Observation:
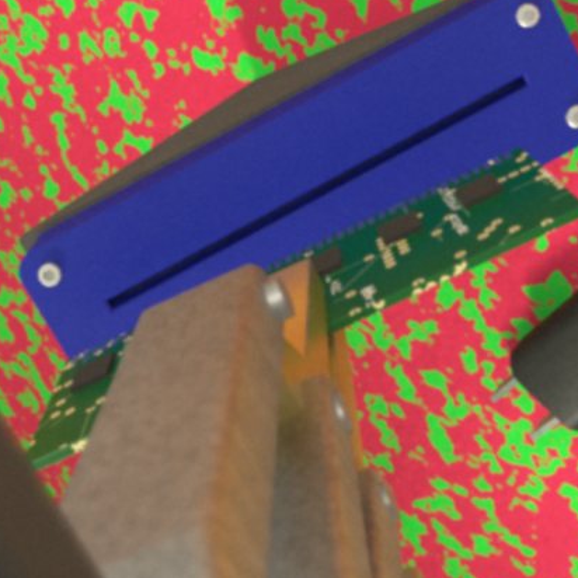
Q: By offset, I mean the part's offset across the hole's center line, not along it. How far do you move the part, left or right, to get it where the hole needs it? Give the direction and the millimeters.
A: 6 mm right
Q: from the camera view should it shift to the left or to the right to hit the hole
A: to the right
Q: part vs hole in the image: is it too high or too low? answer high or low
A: low
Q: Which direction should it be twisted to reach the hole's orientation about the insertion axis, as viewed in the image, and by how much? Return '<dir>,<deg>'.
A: counterclockwise,2
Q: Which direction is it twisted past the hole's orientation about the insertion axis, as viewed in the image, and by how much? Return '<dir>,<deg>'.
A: clockwise,2
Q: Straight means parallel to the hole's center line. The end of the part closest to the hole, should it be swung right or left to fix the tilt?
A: It should be swung left.
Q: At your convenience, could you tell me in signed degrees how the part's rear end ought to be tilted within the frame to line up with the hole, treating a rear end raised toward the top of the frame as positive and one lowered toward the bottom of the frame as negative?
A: +3°
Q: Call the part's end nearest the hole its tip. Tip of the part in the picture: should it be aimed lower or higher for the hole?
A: lower
